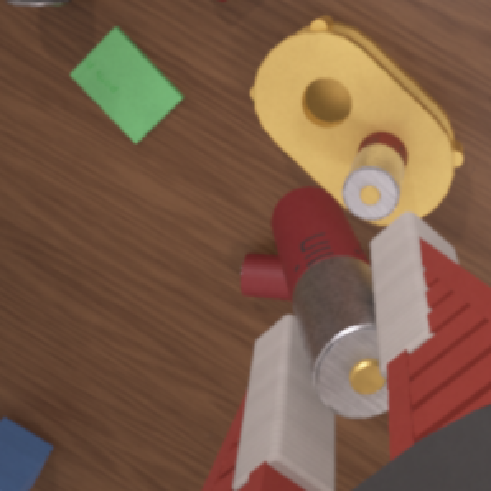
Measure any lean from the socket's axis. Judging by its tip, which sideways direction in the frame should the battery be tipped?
Right
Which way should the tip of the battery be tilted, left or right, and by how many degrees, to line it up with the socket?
Right, 20 degrees
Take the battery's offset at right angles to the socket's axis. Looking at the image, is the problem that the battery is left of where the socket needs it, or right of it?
It's right of it.
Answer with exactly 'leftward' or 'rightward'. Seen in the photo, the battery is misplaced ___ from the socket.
rightward
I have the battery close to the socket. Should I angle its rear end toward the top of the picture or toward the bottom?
Top
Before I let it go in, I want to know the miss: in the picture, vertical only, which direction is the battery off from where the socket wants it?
Down
